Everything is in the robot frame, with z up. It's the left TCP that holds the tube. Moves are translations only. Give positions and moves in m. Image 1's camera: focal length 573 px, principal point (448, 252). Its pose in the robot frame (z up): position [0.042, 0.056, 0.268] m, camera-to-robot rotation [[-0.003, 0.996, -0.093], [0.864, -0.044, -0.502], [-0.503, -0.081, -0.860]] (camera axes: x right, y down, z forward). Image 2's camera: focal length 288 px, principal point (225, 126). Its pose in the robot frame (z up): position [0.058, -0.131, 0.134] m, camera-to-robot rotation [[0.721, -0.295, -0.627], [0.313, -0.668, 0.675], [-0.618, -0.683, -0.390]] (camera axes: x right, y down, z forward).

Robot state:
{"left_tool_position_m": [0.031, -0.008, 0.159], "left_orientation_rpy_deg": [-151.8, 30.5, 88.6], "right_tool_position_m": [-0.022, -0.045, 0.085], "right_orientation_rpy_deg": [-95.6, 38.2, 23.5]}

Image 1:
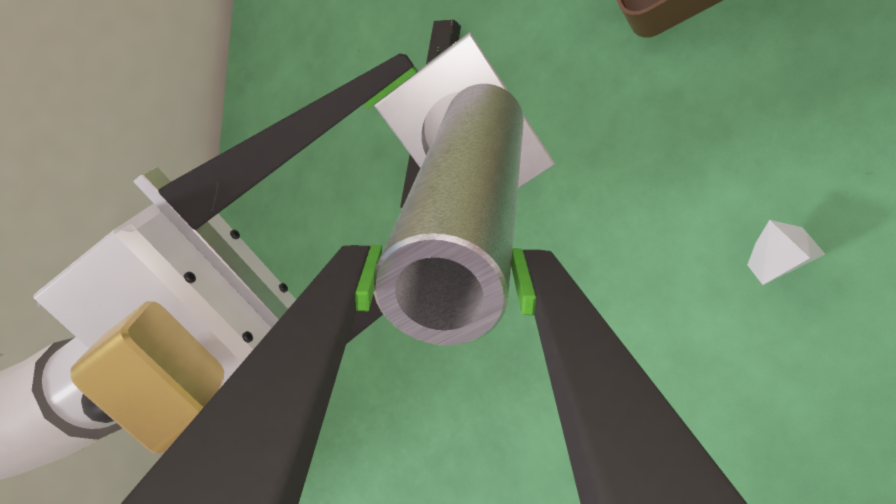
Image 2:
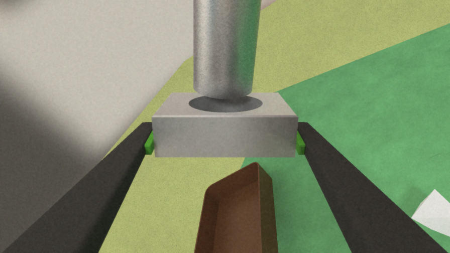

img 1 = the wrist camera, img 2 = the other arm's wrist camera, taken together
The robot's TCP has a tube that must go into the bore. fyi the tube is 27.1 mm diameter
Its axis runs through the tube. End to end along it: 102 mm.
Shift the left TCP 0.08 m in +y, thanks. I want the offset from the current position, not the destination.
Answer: [0.000, 0.080, 0.000]
